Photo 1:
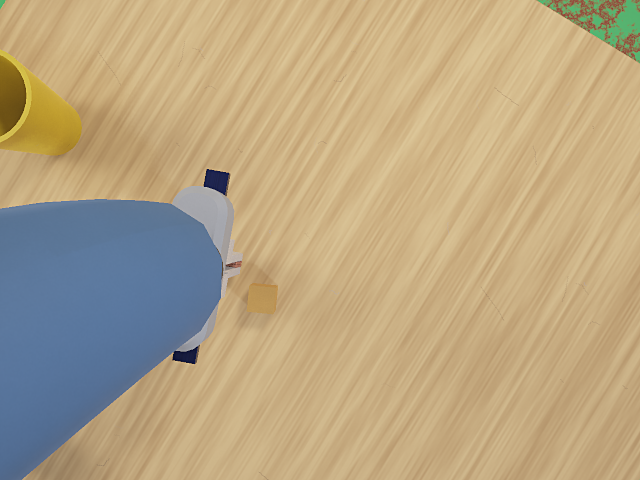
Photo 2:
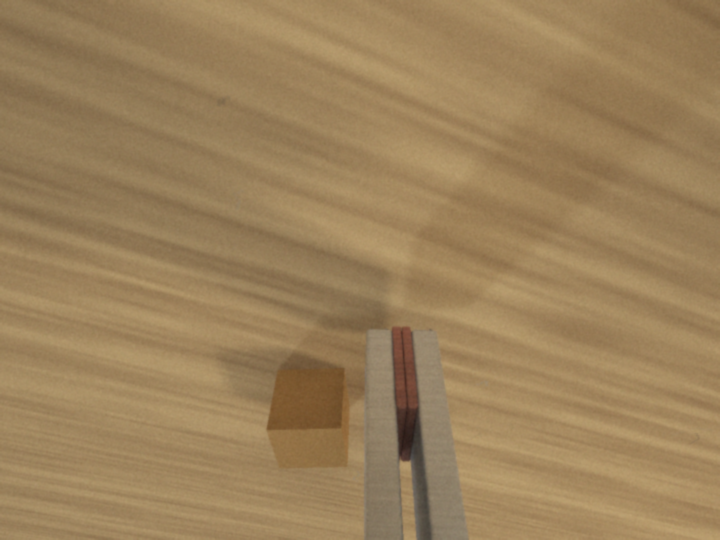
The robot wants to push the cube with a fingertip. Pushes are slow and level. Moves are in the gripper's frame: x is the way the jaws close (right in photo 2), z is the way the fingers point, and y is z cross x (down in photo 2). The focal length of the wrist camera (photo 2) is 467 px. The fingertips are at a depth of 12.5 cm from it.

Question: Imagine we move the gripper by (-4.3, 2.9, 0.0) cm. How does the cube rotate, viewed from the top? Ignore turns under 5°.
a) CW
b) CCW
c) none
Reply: b
